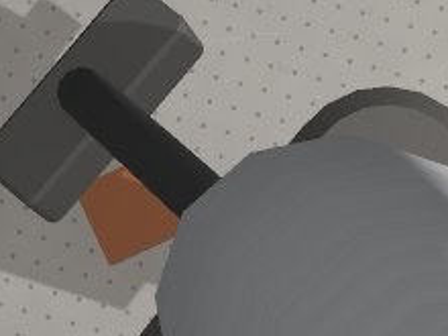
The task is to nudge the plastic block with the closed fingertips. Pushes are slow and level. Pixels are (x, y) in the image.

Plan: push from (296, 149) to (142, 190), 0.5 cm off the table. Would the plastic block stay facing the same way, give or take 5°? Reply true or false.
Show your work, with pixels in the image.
In the image, it goes mostly left.
The center of mass is at (131, 210).
The push's line passes above the center of mass.
Pushing left, above the center of mass, turns it counterclockwise.
Answer: false
